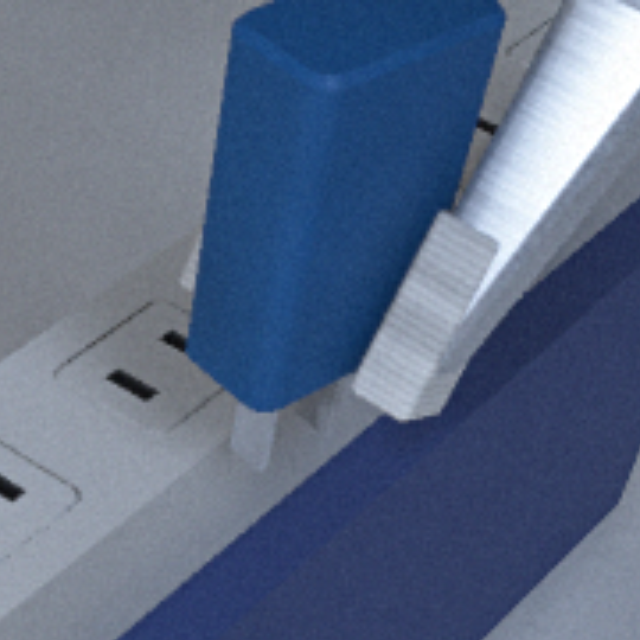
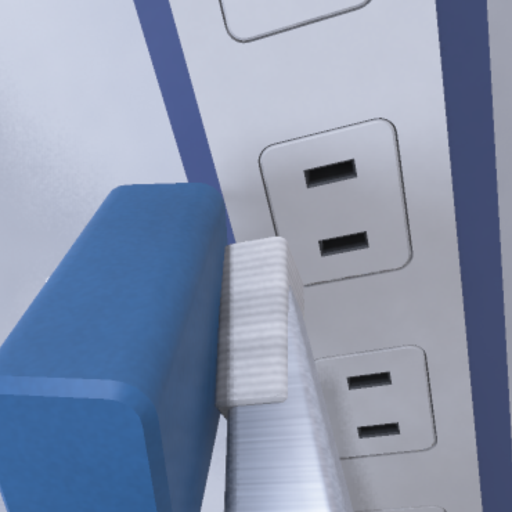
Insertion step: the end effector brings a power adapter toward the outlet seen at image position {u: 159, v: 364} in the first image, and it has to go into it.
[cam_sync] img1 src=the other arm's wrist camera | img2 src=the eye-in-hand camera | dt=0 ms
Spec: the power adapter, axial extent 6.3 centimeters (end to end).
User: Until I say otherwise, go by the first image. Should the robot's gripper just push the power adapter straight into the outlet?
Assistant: Not yet. Turn the power adapter 11 degrees counterclockwise, as seen from its back end. Shift the power adapter 19.2 mm left and 15.0 mm farther from the camera. Then guide it straight in.
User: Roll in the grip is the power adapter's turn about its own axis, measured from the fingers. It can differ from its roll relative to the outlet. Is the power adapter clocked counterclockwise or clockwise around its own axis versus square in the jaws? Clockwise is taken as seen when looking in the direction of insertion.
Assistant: Clockwise
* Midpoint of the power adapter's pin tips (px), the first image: (281, 441)
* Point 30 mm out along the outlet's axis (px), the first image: (177, 183)
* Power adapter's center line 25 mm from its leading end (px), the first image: (312, 295)
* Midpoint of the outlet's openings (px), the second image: (337, 209)
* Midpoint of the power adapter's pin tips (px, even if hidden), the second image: (192, 230)
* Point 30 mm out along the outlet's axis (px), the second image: (346, 303)
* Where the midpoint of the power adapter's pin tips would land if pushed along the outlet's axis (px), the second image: (193, 228)
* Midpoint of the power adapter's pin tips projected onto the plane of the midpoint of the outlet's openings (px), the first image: (280, 446)
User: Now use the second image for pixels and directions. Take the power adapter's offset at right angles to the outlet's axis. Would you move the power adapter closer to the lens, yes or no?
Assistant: Yes
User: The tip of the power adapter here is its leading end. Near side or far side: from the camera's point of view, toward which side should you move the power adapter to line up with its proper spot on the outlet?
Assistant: Near side
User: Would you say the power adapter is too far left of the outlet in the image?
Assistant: Yes
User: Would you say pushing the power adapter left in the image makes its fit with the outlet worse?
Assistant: Yes
